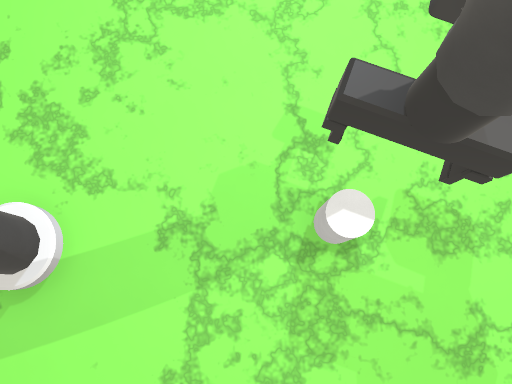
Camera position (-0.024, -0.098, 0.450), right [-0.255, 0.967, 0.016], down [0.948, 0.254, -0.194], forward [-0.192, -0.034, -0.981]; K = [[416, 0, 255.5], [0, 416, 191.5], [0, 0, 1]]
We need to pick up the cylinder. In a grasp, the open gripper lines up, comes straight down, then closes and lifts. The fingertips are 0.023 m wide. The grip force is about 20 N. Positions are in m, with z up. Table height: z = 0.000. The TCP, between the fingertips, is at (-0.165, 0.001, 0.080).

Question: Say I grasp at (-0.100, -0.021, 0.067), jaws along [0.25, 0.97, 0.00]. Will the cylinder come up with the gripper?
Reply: Yes
